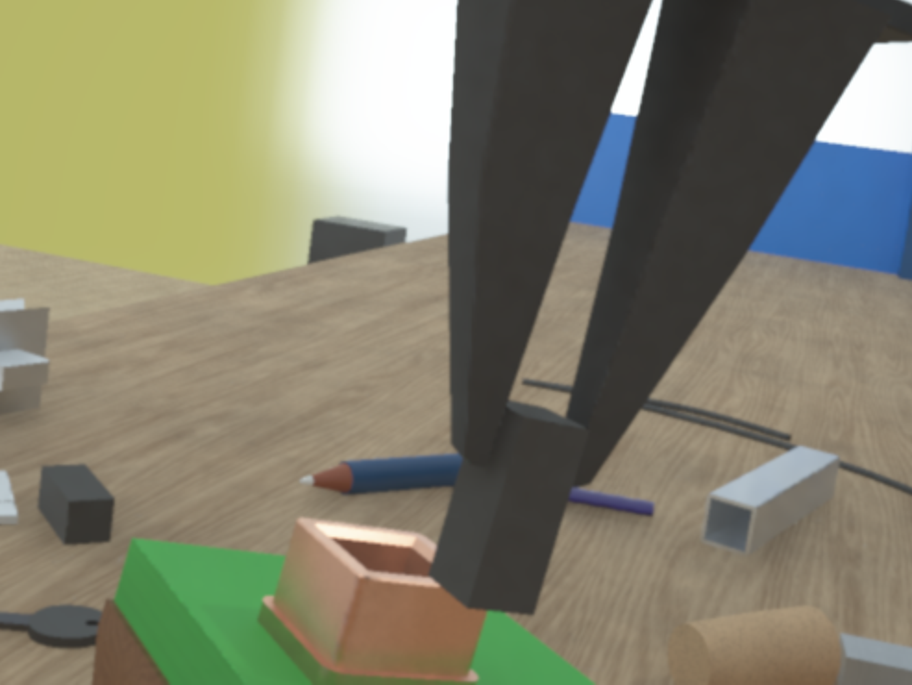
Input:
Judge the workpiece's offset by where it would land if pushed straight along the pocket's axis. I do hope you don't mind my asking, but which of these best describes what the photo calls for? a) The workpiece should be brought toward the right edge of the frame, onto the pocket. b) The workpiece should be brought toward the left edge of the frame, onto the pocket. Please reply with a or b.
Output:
b

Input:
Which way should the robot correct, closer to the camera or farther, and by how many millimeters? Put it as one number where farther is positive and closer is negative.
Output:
+25 mm

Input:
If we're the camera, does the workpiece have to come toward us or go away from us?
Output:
away from us

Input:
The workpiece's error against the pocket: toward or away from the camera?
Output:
Toward
